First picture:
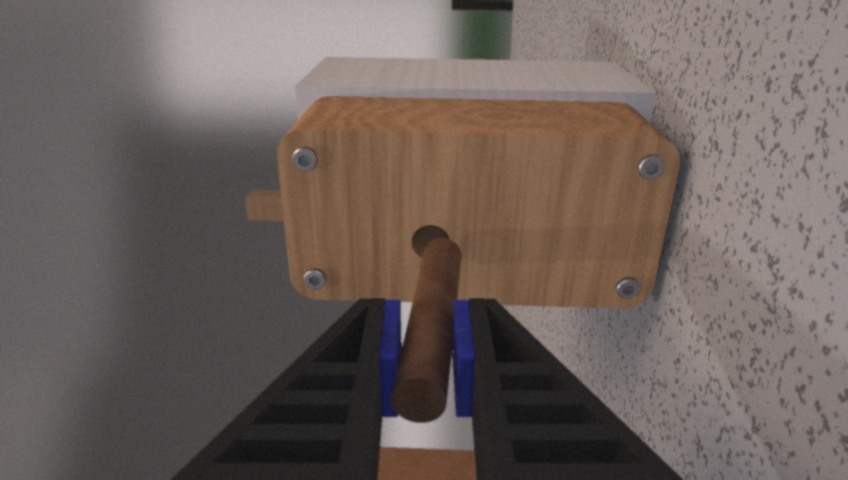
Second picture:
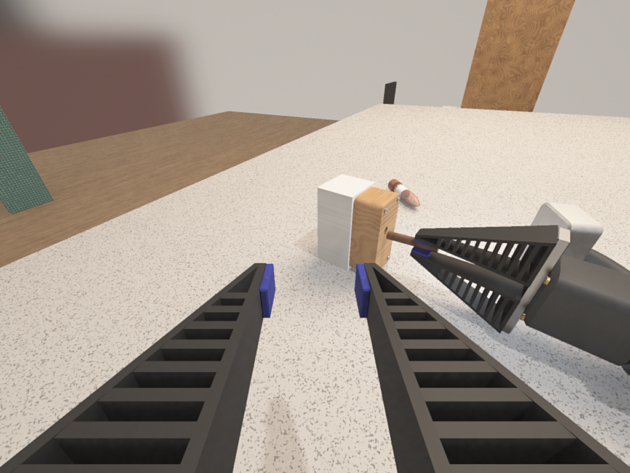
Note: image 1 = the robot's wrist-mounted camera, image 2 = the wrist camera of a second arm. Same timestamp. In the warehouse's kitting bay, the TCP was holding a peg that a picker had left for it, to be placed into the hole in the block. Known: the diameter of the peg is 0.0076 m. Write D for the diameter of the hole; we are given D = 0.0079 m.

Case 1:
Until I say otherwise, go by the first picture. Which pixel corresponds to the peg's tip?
(442, 255)
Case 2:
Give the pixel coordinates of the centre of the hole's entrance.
(430, 242)
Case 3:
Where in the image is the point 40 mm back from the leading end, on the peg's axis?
(421, 386)
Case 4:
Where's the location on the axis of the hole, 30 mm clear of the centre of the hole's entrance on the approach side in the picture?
(424, 329)
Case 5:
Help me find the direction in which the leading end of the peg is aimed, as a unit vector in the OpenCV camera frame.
[0.10, -0.43, 0.90]
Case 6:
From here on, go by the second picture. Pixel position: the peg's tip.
(387, 234)
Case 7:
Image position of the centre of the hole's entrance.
(385, 230)
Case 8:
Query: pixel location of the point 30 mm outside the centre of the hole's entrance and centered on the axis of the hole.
(419, 241)
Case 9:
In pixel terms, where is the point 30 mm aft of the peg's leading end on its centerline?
(422, 243)
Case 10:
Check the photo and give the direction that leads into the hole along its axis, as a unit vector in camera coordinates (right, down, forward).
[-0.80, -0.32, 0.51]
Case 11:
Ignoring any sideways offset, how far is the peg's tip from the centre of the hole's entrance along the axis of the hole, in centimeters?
0.30 cm
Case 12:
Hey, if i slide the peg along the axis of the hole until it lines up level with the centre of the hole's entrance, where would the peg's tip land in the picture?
(384, 233)
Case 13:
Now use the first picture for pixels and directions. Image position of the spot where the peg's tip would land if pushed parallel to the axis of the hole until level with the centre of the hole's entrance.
(443, 248)
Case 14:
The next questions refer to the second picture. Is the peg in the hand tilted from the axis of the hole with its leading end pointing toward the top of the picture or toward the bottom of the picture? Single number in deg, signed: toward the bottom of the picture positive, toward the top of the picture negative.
3.6
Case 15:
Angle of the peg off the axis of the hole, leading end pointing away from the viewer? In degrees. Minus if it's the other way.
0.9
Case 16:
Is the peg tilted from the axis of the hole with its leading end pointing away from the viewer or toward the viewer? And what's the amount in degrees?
Away, 0.9°
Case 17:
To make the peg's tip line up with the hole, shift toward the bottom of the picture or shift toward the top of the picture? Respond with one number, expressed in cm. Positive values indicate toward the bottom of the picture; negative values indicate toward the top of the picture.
-0.28
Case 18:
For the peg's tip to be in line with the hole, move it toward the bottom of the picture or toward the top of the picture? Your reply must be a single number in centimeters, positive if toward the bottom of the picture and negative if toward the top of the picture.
-0.28
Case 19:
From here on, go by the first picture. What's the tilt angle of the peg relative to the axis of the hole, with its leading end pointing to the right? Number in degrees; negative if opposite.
3.6
